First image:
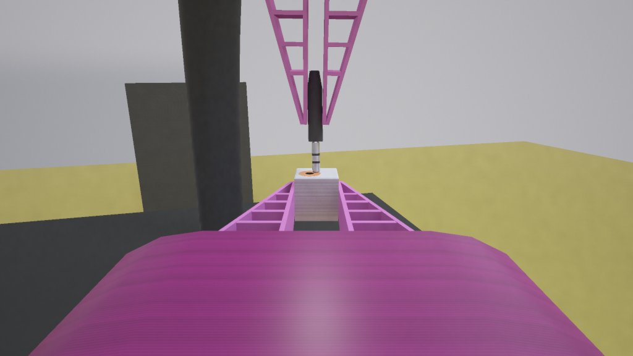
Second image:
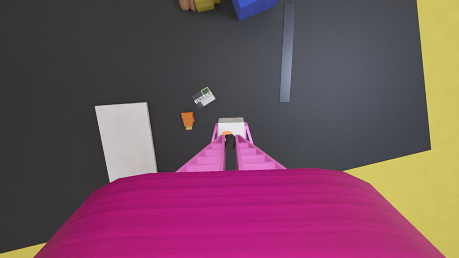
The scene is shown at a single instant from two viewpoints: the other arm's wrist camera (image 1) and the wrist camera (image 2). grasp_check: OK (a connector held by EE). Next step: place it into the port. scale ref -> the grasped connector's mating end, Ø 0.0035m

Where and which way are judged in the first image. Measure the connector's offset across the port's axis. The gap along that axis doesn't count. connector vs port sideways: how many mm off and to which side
3.0 mm, right

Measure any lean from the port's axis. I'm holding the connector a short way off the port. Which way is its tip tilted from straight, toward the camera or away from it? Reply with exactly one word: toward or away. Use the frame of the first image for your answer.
toward

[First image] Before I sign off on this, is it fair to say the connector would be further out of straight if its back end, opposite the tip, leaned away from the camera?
Yes

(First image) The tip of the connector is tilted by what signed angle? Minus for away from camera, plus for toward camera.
+6°
